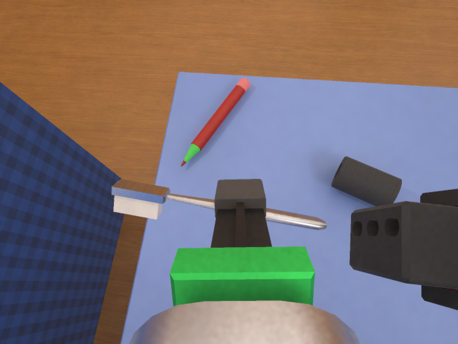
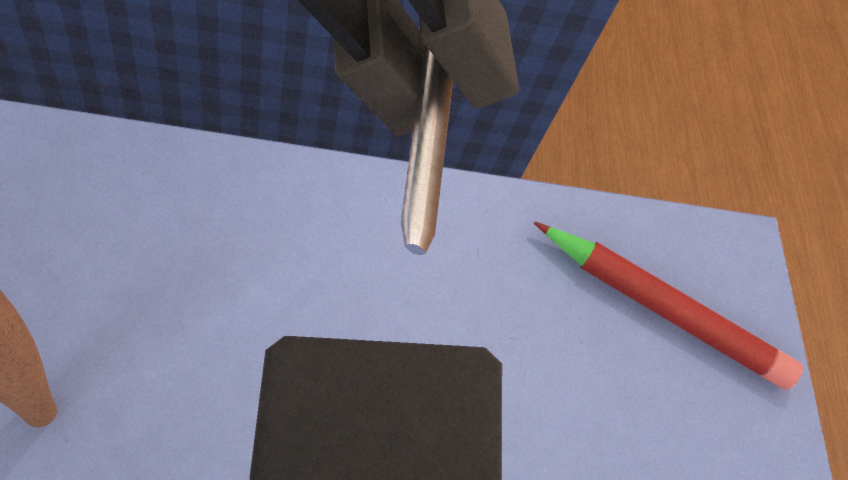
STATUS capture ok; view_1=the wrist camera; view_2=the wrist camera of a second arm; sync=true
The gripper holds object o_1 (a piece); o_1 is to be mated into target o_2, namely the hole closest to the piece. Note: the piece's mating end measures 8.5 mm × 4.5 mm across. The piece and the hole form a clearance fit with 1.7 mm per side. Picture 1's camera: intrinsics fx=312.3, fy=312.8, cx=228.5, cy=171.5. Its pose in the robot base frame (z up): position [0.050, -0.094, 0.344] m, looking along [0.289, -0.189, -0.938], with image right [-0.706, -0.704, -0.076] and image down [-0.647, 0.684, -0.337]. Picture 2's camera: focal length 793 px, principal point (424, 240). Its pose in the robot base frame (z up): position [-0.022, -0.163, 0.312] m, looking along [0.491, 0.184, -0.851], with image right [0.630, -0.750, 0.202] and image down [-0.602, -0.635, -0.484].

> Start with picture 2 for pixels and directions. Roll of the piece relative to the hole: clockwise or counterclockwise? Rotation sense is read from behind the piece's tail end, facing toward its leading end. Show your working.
Across its leading end, its midline runs from (408, 249) to (422, 248)
Matched to the hole, that would run from (407, 248) to (423, 250)
So it's rolled about 29° clockwise
=> Clockwise

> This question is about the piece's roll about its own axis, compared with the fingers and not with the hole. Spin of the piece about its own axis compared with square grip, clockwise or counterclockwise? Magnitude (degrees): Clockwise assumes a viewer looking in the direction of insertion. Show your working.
Across its leading end, its midline runs from (408, 249) to (422, 248)
Square in the fingers, that would run from (408, 250) to (422, 248)
So it's rolled about 0°
=> 0°

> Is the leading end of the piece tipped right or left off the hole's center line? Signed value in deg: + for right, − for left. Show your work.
Leading end at (415, 249)
30 mm back along its center line: (433, 105)
If it were straight, that would be at (422, 105)
The difference has a component of 10.8 px right
At about 5.21 px/mm, that's 10.8 / 5.21 = 2.1 mm
Its tail end leans asin(2.1 / 30) = 4° that way, so its leading end points left
=> -4

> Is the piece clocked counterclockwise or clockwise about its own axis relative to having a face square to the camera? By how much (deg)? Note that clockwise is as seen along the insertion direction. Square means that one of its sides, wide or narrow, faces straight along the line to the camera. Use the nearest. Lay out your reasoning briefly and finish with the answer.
Across its leading end, its midline runs from (408, 249) to (422, 248)
Square to the camera, that would run from (407, 248) to (423, 250)
So it's rolled about 29° clockwise
=> Clockwise, 29°

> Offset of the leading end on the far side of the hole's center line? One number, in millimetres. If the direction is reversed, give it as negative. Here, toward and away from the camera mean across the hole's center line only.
-1.4

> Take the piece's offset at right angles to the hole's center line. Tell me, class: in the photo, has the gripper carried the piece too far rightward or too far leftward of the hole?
It has carried it too far leftward.

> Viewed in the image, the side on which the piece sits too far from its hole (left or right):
Left
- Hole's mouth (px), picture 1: (372, 227)
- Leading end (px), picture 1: (325, 225)
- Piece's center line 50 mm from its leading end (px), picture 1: (222, 206)
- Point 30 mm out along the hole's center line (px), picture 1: (311, 221)
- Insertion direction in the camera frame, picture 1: [0.99, 0.11, 0.01]
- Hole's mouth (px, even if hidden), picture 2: (415, 383)
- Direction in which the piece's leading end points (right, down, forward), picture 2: [-0.11, 0.91, -0.39]
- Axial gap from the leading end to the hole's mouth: 23.6 mm
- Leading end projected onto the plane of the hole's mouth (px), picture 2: (408, 380)
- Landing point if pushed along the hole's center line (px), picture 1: (373, 230)
